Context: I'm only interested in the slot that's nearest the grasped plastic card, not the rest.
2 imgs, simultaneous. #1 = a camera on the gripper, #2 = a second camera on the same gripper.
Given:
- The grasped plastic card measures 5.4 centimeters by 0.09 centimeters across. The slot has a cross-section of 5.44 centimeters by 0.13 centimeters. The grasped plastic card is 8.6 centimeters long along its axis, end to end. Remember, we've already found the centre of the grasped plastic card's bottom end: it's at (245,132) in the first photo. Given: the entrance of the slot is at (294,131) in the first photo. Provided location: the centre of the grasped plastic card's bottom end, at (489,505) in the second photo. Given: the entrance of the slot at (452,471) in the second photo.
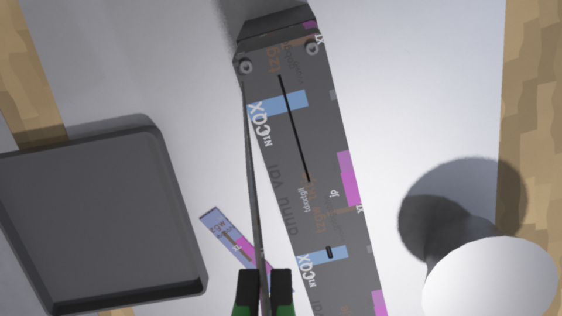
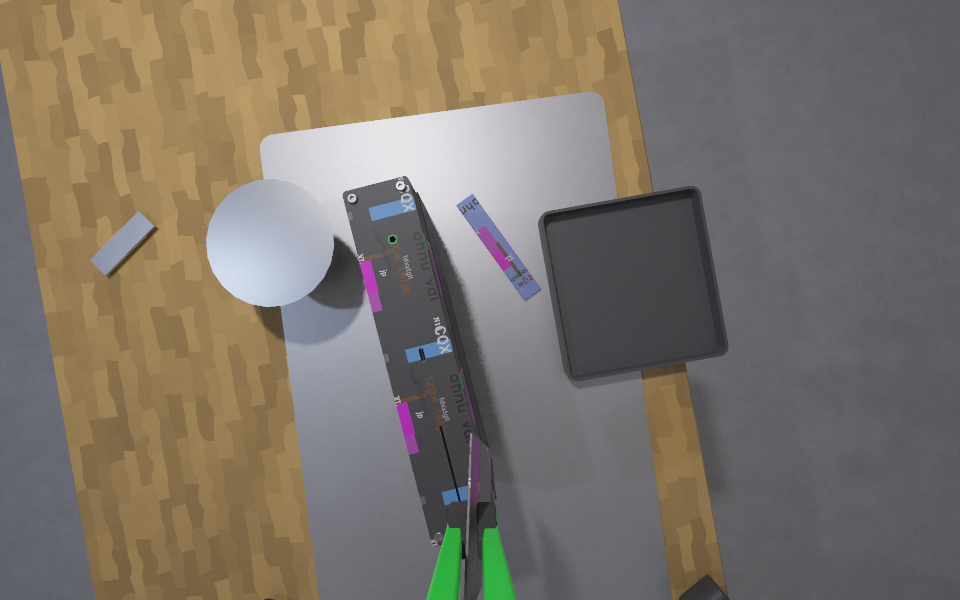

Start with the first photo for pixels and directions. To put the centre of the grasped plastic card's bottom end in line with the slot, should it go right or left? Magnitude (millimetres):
21 mm right
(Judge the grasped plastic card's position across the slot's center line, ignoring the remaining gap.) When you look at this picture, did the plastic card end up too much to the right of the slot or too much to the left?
left
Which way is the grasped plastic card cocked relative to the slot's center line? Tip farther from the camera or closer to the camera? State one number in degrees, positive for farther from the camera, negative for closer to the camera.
-24.8
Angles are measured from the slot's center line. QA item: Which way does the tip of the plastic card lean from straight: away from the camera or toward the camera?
The tip leans 24.8° toward the camera.
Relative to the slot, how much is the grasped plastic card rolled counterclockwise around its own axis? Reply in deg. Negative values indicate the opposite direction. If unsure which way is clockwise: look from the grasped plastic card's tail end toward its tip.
-15.0
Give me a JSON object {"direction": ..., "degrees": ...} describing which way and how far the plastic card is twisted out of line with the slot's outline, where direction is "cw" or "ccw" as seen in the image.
{"direction": "cw", "degrees": 15.0}
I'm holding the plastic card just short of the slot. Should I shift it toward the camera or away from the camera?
I should shift it away from the camera.
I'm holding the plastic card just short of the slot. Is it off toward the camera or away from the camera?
It's off toward the camera.
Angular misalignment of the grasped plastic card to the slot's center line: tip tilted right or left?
Left
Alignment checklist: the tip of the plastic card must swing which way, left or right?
right
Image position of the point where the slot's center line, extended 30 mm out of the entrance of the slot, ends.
(297,158)
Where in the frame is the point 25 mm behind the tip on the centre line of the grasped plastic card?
(250,180)
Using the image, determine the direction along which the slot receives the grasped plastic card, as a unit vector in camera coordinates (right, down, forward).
[-0.01, -0.42, 0.91]
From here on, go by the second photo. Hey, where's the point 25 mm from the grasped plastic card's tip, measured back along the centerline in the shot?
(485,508)
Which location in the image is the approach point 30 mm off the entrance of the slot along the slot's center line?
(448,498)
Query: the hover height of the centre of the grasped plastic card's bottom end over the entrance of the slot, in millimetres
21
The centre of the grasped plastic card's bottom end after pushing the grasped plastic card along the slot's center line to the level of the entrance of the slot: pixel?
(488,485)
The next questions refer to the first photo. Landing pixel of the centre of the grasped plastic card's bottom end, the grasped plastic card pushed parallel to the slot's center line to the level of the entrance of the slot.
(248,114)
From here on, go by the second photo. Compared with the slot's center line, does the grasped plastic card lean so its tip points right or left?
Right
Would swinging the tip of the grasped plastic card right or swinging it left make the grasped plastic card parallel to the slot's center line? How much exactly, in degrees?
7.3 deg left
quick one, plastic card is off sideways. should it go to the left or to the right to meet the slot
to the left
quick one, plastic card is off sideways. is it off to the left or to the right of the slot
to the right
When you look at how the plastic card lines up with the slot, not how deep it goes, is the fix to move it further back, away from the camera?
No
